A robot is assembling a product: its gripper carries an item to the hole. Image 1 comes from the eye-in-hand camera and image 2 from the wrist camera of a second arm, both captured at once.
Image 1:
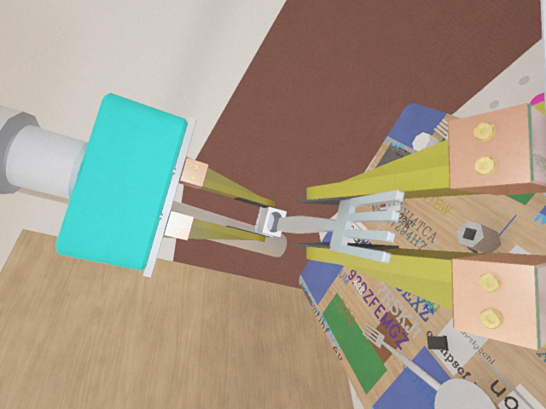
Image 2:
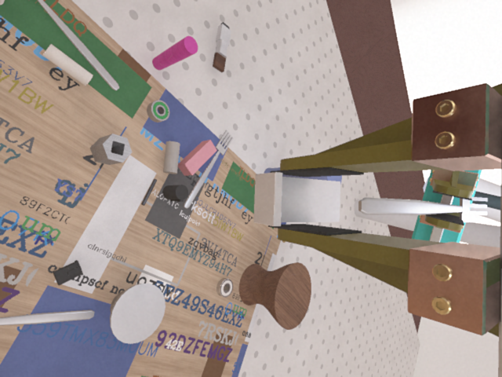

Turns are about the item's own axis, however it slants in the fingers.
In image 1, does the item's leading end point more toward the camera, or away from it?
Away
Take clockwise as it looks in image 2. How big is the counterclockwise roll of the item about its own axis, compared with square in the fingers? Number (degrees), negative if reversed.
14
